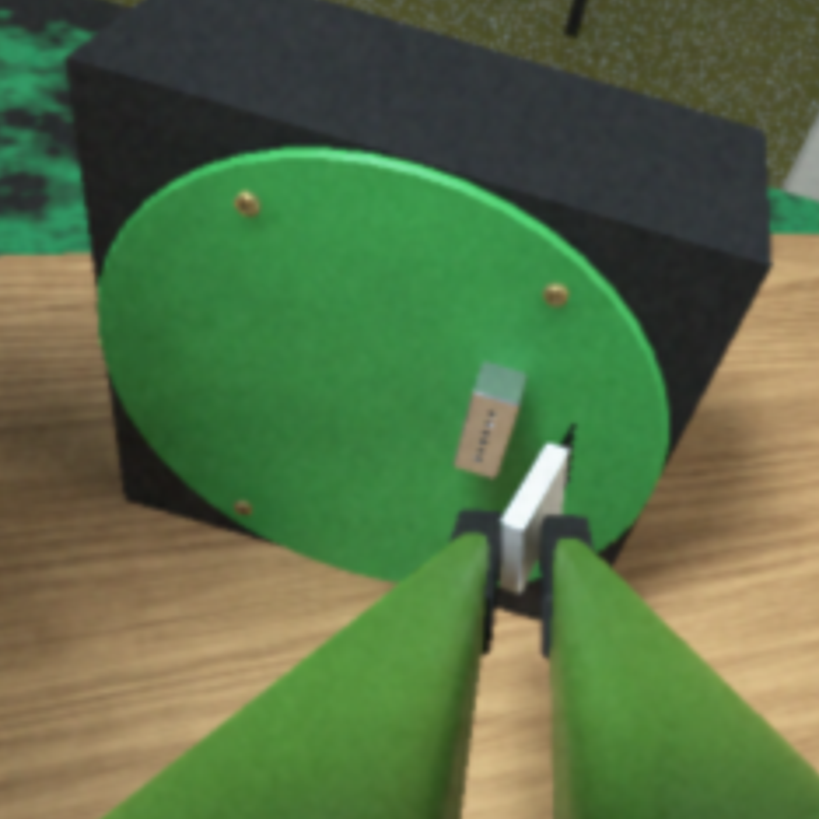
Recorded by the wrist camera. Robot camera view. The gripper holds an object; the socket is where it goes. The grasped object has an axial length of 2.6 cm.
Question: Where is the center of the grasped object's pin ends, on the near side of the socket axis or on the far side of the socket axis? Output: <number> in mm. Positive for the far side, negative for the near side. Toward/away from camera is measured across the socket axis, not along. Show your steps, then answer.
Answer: Tip at [571, 451], socket at [484, 437]
Gap along the axis ≈ 5.4 mm
Pushed straight in, it lands at [575, 429]
Its miss has a component of 28.7 px to the near side
Scale that way ≈ 3.79 px/mm
Offset = 28.7 / 3.79 = 7.6 mm
Final answer: -7.6

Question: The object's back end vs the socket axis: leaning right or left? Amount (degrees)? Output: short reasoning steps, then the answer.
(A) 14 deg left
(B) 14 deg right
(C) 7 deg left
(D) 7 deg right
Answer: Tip at [571, 451]
20 mm back along its center line: [525, 533]
If it were straight, that would be at [554, 543]
The difference has a component of 30.4 px left
At about 6.36 px/mm, that's 30.4 / 6.36 = 4.8 mm
Its back end leans asin(4.8 / 20) = 14° that way, so its tip points right
Final answer: A

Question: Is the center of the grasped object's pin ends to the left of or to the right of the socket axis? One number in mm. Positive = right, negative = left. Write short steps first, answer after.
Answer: Tip at [571, 451], socket at [484, 437]
Gap along the axis ≈ 5.4 mm
Pushed straight in, it lands at [575, 429]
Its miss has a component of 86.4 px right
Scale that way ≈ 5.52 px/mm
Offset = 86.4 / 5.52 = 15.7 mm
Final answer: 15.7

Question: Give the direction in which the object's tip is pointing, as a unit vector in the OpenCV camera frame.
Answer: [0.41, -0.58, 0.70]

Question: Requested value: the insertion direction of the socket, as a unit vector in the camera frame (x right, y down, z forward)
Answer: [0.19, -0.65, 0.73]

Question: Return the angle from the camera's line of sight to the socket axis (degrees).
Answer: 48

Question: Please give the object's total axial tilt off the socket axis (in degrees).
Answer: 14
